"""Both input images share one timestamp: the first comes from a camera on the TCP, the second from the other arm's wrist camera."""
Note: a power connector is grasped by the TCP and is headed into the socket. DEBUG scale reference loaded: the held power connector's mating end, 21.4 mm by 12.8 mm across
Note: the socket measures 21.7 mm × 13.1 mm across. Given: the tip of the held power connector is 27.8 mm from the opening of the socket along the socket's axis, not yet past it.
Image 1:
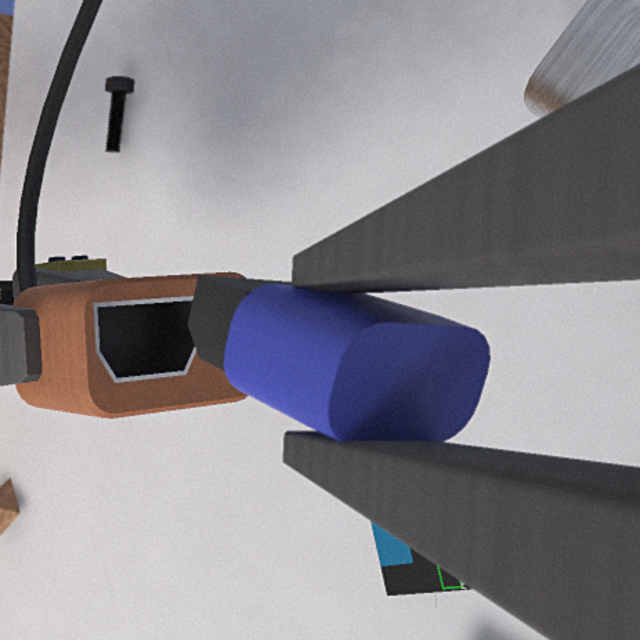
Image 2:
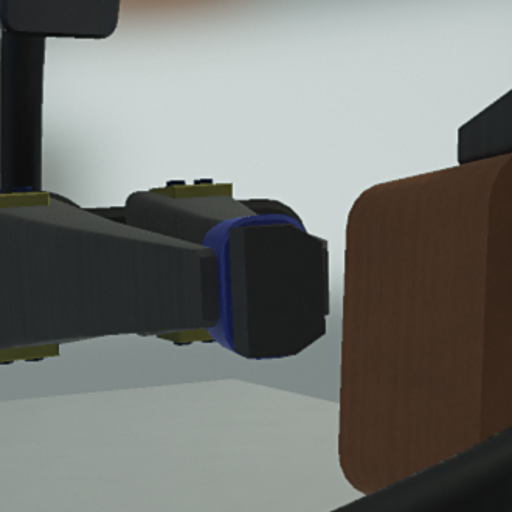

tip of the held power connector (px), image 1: (246, 319)
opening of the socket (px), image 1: (149, 339)
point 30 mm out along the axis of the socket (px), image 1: (265, 340)
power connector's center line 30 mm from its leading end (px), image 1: (395, 379)
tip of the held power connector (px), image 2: (285, 290)
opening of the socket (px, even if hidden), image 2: (412, 295)
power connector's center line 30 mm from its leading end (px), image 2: (244, 284)
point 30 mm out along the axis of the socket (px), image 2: (296, 300)
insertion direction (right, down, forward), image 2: [0.33, 0.05, -0.94]
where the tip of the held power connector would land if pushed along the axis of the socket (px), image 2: (392, 283)
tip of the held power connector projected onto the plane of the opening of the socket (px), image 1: (141, 321)
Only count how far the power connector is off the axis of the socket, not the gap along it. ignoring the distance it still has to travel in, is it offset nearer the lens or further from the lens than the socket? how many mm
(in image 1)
nearer the lens, 1.7 mm
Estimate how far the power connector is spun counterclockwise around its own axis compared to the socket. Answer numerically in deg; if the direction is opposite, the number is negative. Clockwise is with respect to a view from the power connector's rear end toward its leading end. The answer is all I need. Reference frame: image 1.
-6
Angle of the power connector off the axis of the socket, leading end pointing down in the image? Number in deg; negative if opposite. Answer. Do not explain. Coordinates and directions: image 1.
-15
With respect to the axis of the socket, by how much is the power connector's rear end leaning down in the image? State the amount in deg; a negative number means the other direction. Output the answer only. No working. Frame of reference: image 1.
+15
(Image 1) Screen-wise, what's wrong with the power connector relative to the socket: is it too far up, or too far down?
It's too far up on the screen.
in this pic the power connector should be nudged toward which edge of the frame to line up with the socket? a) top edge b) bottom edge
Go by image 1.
b
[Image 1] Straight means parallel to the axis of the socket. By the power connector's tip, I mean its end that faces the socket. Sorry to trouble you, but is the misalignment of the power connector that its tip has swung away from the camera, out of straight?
Yes
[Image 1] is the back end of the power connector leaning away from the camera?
no
